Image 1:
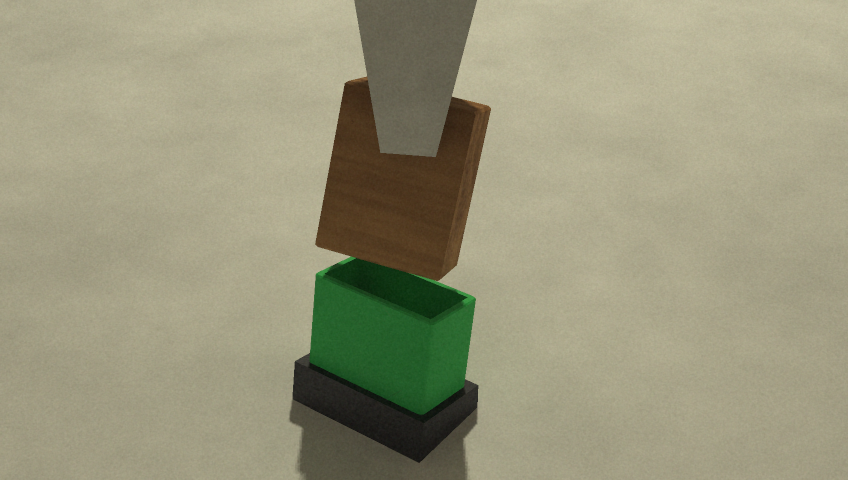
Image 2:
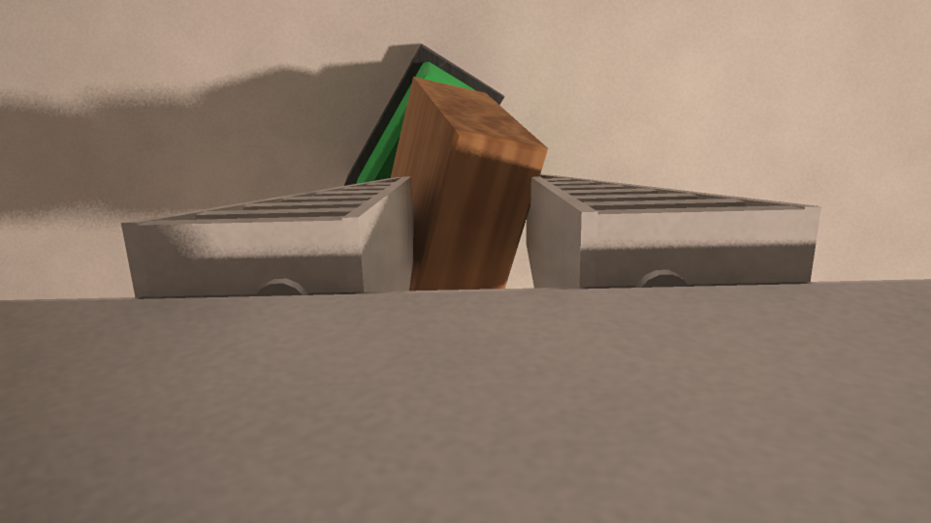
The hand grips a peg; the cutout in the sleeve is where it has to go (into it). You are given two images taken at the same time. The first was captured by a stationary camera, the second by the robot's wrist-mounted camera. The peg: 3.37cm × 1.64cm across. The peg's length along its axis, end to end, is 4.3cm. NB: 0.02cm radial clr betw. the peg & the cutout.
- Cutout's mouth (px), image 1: x=395, y=285
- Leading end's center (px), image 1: x=386, y=257
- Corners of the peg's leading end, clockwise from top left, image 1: x=318, y=247, x=338, y=235, x=453, y=267, x=437, y=281
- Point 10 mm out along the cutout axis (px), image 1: x=399, y=250
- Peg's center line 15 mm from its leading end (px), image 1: x=397, y=202
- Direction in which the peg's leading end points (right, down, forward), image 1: [-0.20, 0.94, 0.27]
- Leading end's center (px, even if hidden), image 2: x=431, y=158
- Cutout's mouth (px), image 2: x=424, y=164
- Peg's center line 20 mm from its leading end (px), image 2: x=449, y=188
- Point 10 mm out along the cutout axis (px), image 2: x=425, y=175
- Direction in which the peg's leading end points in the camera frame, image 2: [-0.22, -0.43, 0.87]
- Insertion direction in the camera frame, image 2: [-0.07, -0.36, 0.93]
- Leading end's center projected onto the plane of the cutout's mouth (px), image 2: x=430, y=151
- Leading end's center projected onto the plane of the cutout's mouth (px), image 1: x=384, y=281
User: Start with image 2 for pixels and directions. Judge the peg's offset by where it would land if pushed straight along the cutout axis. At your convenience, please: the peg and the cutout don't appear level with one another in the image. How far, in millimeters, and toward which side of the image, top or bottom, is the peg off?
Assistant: Toward the top, 3.2 mm
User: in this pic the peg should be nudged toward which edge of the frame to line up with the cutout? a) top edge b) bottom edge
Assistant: b
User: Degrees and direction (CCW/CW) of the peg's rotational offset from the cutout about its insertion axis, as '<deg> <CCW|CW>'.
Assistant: 17.1 CCW
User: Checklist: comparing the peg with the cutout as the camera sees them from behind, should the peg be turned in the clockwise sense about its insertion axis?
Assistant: Yes
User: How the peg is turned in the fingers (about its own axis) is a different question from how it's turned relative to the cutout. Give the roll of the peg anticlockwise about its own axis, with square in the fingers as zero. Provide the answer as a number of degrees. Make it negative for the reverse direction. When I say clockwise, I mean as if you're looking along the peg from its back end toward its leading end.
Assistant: -16.3
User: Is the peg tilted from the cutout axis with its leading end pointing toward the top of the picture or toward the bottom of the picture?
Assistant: Up
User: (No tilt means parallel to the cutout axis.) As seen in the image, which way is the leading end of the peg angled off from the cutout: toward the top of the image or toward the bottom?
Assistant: top
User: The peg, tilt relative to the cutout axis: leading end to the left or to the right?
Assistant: Left
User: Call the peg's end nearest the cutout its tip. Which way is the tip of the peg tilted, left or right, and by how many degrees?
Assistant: Left, 9.0 degrees
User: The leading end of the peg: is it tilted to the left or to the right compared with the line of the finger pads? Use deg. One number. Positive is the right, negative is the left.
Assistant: -12.8
